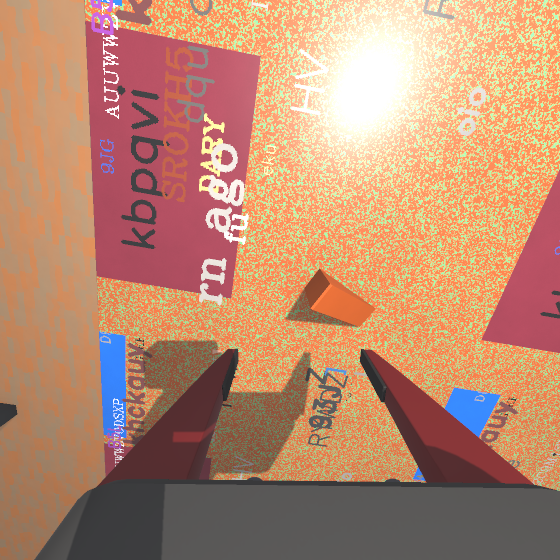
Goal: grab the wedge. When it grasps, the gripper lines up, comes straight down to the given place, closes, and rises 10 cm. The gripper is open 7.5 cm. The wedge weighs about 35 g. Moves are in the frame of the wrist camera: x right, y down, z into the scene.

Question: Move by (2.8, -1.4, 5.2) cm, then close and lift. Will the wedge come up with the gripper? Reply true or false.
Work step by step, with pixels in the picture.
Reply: Open fingertips: (282, 318) and (371, 318)
Their height above the table: 2.3 cm
Way in: clear.
The fingers overlap it by 0.8 cm from their tips.
They meet a corner or a slope.
That's too steep for friction to hold.
Answer: false

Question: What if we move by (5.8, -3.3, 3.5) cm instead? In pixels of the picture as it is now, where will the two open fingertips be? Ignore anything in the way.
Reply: (322, 296) and (420, 297)

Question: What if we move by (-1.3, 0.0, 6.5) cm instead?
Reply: (237, 331) and (320, 331)
